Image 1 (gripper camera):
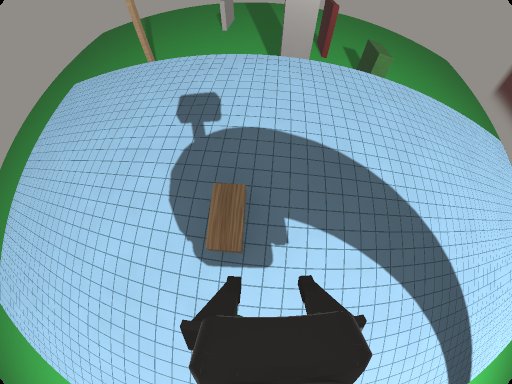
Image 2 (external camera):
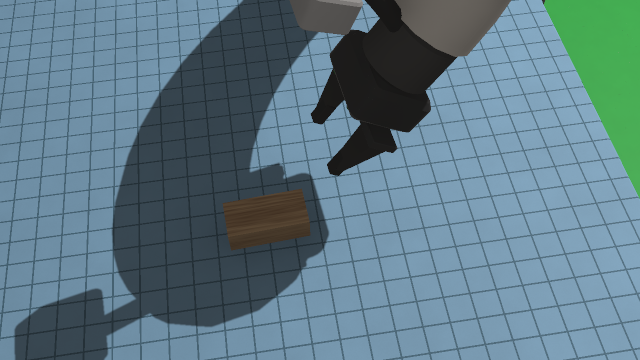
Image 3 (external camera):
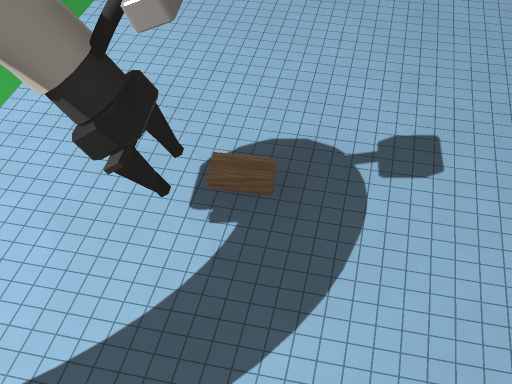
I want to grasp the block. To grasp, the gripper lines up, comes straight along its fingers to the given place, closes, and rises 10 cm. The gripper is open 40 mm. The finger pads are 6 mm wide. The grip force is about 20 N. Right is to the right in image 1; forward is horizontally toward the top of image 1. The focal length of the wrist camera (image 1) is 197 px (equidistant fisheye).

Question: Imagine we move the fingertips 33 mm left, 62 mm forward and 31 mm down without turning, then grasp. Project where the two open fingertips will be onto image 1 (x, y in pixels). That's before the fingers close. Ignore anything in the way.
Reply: (209, 211) and (252, 211)

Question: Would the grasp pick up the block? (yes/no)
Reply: yes
